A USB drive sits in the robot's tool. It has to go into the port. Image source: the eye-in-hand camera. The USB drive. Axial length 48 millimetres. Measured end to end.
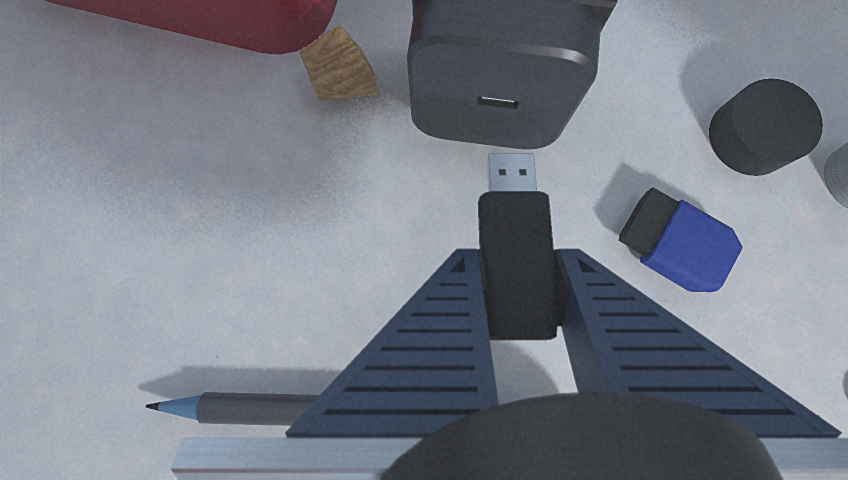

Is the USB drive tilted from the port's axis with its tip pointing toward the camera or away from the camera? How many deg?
Away, 7 deg
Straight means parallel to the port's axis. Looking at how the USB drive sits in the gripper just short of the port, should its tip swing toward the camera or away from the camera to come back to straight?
Its tip should swing 7° toward the camera.
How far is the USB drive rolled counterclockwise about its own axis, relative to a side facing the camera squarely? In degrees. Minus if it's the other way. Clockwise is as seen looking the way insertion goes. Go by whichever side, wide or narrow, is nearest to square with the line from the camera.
-11
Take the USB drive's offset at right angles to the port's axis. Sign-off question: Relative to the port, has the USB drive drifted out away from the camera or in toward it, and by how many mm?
In toward the camera, 11.7 mm
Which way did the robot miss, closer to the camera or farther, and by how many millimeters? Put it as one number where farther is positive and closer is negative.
-11.7 mm
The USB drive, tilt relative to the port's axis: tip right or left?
Left
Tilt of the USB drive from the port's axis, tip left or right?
Left
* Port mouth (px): (497, 102)
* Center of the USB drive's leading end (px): (510, 156)
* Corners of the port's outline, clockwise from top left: (477, 96), (519, 101), (516, 109), (476, 104)
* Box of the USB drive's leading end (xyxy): [486, 152, 534, 160]
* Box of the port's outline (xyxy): [476, 96, 519, 109]
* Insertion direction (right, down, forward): [0.14, -0.97, 0.20]
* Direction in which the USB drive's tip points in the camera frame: [0.00, -0.94, 0.33]
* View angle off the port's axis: 62 deg
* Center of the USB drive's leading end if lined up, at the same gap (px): (489, 170)
